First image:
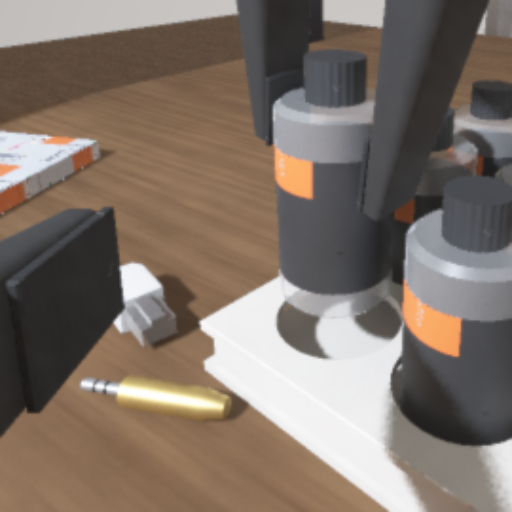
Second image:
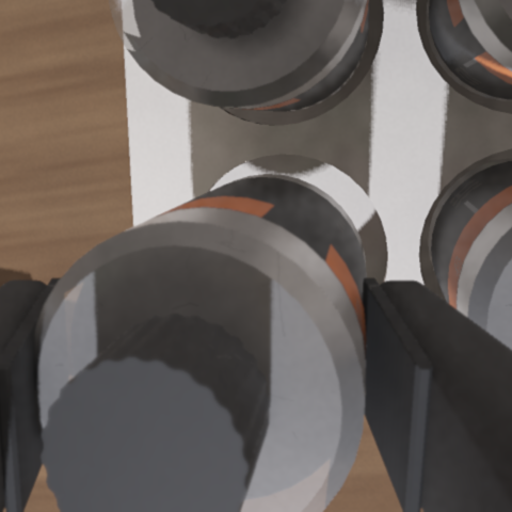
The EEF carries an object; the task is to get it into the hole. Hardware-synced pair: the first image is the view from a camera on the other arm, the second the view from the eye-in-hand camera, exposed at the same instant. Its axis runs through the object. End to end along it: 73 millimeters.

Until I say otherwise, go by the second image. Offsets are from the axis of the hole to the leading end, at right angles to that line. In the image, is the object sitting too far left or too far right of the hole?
Left
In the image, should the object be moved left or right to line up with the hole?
Right
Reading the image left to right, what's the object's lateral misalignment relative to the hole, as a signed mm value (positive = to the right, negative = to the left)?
-1 mm
